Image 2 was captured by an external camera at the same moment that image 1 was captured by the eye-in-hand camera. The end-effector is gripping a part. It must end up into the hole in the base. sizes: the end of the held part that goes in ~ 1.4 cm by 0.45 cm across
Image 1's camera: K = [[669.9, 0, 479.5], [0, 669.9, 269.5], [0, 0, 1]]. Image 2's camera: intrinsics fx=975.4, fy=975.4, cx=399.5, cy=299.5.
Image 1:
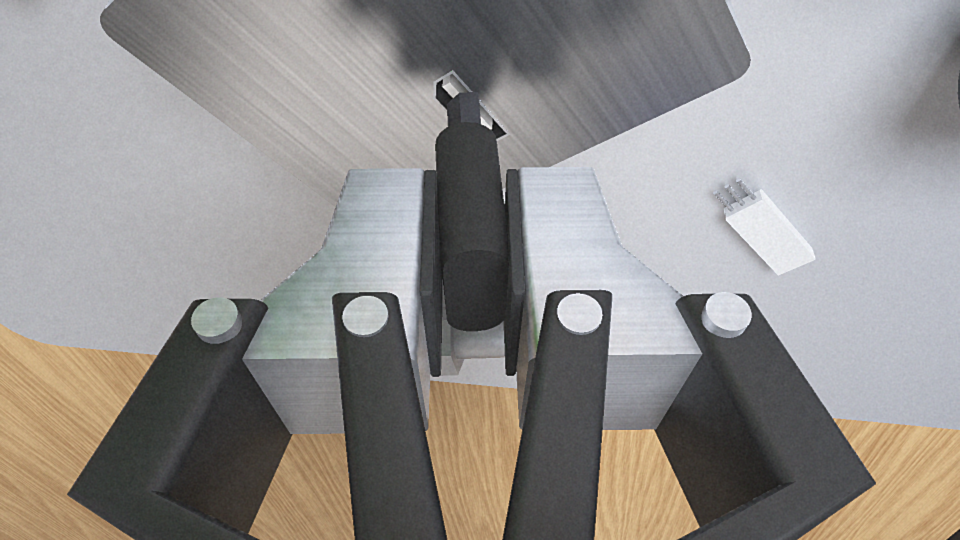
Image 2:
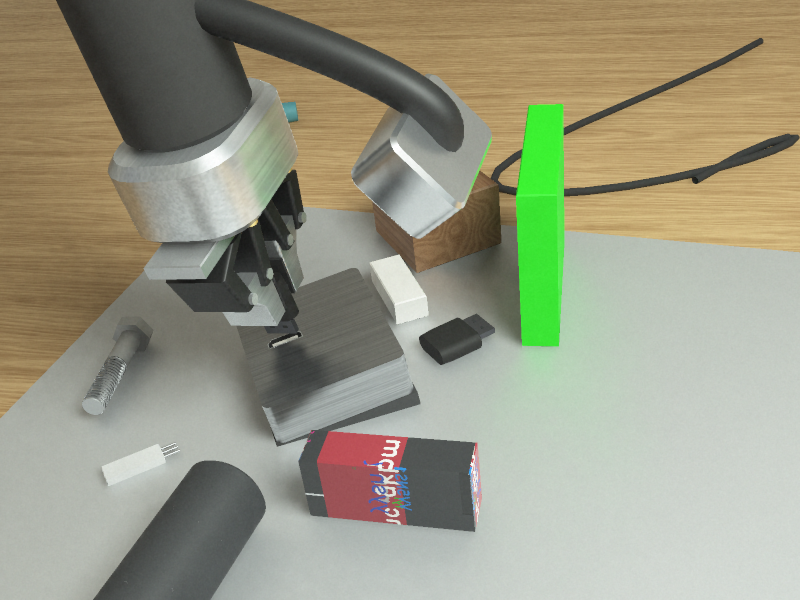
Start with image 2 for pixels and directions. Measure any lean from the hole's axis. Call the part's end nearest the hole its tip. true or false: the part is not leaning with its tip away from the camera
false
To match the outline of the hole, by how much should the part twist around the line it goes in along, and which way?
Anticlockwise, 35.7°.
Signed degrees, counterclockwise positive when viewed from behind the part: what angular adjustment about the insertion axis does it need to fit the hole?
+35.7
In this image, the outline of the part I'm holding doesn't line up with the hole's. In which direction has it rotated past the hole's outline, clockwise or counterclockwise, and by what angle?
Clockwise, 35.7°.
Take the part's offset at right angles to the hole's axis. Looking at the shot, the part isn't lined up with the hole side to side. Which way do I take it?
Left
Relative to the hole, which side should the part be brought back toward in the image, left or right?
Left
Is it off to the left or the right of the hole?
right
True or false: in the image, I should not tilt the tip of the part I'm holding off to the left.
False
